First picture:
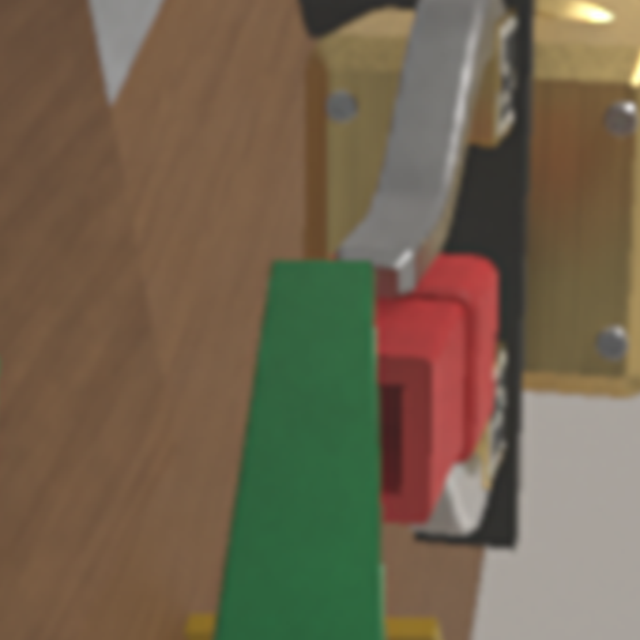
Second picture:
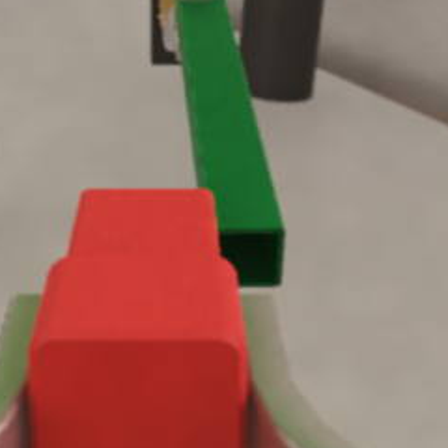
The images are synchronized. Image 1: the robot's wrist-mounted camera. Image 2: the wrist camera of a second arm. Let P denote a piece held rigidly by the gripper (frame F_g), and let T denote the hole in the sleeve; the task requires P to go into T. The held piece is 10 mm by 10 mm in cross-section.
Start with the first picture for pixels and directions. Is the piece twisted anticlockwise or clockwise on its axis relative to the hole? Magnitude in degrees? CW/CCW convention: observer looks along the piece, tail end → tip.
0°

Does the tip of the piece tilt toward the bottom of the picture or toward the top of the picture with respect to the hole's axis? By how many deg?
3° up

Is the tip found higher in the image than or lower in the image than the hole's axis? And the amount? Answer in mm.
13.5 mm higher

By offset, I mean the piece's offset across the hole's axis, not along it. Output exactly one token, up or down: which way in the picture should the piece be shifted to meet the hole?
down

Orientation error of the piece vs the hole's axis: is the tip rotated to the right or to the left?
left

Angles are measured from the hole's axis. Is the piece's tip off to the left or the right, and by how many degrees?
The left, 12°
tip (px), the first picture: (321,308)
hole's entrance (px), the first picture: (345,436)
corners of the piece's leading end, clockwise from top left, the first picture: (270,258), (373,259), (372,357), (270,356)
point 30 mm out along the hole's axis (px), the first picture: (270,552)
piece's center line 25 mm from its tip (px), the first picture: (316,400)
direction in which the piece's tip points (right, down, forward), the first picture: [-0.03, -0.23, 0.97]
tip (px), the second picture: (246,258)
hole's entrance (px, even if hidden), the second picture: (146,250)
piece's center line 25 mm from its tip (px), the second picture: (227,157)
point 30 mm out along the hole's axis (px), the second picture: (150,166)
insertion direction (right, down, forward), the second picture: [0.00, 0.23, -0.97]
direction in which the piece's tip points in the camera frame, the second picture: [0.05, 0.43, -0.90]
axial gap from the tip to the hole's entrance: 1.8 mm
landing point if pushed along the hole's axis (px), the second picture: (248,265)
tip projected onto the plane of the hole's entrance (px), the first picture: (325,303)

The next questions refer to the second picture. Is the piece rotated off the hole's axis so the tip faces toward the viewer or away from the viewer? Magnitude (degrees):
12° away

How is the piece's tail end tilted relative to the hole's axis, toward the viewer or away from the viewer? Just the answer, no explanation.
toward
